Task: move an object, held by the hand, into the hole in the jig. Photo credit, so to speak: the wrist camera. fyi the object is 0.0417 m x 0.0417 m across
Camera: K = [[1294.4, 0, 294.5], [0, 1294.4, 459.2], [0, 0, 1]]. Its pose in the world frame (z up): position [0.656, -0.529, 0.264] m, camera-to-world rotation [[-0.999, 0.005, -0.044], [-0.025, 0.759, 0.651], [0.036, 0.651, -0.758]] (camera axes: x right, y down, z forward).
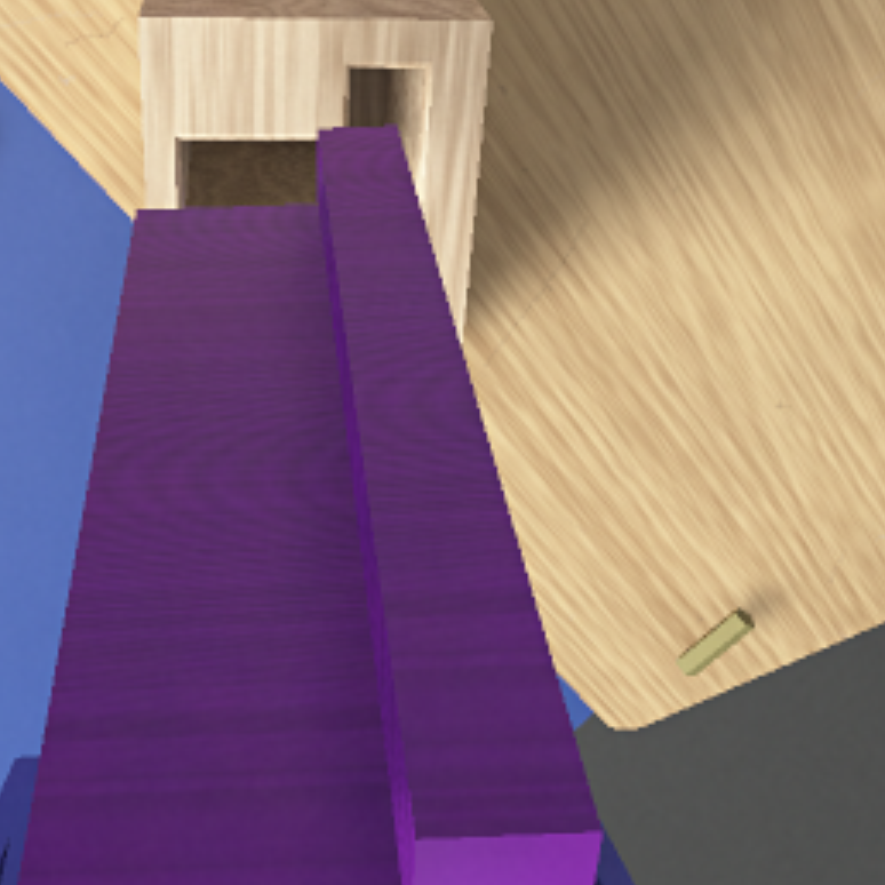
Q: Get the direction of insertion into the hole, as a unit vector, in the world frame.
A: [0.00, 0.17, -0.99]
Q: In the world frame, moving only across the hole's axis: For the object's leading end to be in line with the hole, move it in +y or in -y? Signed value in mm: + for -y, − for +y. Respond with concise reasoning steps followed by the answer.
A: Move right ≈ 6.6 mm, along [-0.99, -0.10, -0.02]
Move away from the camera ≈ -2.6 mm, along [-0.10, 0.98, 0.17]
y: 6.6 × -0.1 + -2.6 × 0.98 = -3.2 mm
=> 3.2
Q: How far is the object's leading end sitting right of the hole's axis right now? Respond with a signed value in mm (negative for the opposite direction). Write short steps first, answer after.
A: Tip at (267, 253), hole at (300, 188)
Gap along the axis ≈ 22.6 mm
Pushed straight in, it lands at (264, 205)
Its miss has a component of 36.7 px left
Scale that way ≈ 5.6 px/mm
Offset = 36.7 / 5.6 = 6.6 mm
=> -6.6
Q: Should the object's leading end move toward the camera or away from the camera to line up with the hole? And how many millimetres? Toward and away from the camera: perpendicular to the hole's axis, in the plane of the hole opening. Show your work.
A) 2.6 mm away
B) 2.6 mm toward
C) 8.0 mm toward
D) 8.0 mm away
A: Tip at (267, 253), hole at (300, 188)
Gap along the axis ≈ 22.6 mm
Pushed straight in, it lands at (264, 205)
Its miss has a component of 13.9 px away from the camera
Scale that way ≈ 5.38 px/mm
Offset = 13.9 / 5.38 = 2.6 mm
=> B
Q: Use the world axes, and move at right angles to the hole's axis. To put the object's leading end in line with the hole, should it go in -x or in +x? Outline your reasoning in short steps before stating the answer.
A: Move right ≈ 6.6 mm, along [-0.99, -0.10, -0.02]
Move away from the camera ≈ -2.6 mm, along [-0.10, 0.98, 0.17]
x: 6.6 × -0.99 + -2.6 × -0.1 = -6.3 mm
=> -x
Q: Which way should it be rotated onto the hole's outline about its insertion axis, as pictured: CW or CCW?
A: CW
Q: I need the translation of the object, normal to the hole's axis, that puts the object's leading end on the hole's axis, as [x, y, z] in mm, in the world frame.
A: [-6.3, -3.2, -0.5]
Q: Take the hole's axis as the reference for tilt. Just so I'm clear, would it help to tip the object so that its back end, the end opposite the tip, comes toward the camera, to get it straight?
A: Yes
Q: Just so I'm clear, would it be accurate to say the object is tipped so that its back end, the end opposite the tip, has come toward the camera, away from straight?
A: No
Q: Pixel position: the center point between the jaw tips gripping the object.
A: (286, 761)
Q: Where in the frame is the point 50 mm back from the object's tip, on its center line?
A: (273, 413)
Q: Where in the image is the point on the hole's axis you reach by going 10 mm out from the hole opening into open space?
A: (302, 208)
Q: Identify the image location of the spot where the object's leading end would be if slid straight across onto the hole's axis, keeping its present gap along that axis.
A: (306, 235)
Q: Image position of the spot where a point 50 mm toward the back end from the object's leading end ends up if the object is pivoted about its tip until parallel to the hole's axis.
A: (276, 398)
